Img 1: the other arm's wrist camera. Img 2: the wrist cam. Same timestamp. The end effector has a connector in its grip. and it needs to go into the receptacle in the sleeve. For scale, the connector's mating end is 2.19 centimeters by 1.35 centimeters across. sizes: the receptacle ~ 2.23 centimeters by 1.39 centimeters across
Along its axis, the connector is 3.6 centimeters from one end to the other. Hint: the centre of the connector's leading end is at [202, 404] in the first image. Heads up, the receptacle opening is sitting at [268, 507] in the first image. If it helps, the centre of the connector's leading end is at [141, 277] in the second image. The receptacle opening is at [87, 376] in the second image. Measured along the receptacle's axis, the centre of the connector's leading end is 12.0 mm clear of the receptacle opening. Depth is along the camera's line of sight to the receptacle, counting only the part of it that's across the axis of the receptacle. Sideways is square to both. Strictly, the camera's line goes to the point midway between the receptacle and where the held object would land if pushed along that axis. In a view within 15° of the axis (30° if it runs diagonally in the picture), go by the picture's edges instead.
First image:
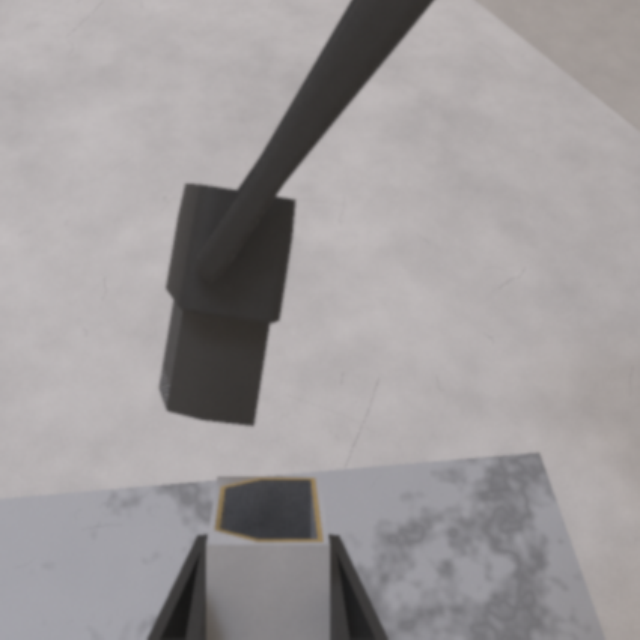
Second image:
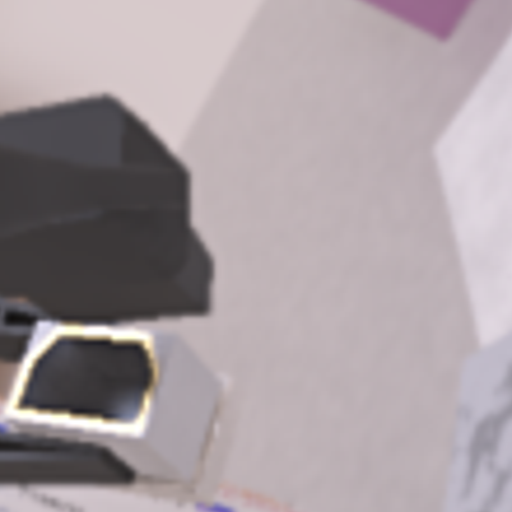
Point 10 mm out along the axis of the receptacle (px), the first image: [268, 440]
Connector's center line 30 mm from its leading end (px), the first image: [232, 223]
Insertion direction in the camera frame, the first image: [0.00, 1.00, -0.04]
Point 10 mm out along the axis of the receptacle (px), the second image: [55, 345]
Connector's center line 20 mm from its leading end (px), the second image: [75, 220]
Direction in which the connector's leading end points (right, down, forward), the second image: [0.48, 0.35, 0.80]
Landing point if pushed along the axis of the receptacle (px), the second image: [176, 317]
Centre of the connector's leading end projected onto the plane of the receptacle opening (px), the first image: [202, 478]
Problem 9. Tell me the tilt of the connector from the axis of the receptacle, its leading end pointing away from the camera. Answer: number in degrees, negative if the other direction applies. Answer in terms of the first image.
-4
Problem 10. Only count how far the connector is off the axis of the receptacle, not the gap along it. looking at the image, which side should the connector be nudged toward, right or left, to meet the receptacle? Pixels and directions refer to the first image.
right
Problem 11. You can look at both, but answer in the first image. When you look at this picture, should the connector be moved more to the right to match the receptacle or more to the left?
right
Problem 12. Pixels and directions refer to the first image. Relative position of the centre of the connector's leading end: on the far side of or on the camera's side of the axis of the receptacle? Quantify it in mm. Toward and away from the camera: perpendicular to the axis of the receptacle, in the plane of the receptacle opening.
Far side, 12.1 mm
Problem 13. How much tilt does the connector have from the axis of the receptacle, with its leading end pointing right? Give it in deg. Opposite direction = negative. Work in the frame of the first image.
-9
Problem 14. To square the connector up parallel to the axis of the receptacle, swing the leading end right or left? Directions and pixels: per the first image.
Right
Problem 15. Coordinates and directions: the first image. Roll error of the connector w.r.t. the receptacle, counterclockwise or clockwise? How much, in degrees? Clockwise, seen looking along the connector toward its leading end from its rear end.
Counterclockwise, 11 degrees
